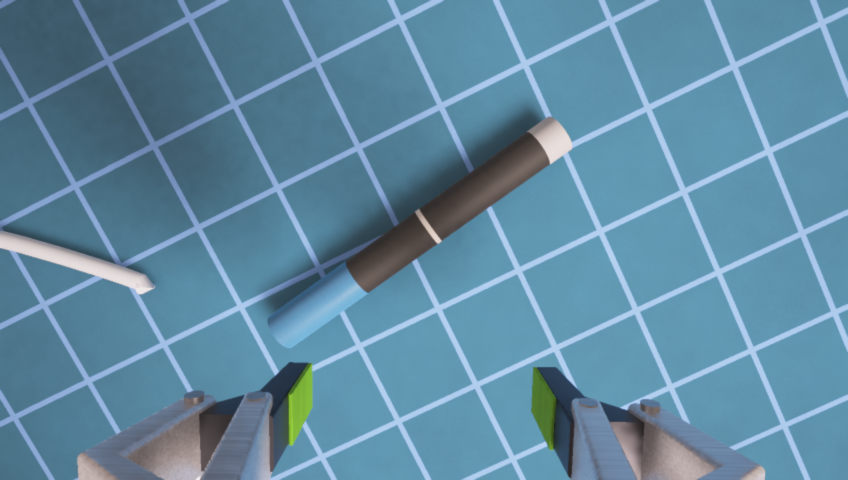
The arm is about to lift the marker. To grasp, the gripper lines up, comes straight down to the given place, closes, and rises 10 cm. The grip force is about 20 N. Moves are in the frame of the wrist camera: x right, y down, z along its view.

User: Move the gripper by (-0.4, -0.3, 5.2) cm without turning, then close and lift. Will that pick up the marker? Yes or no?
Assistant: No
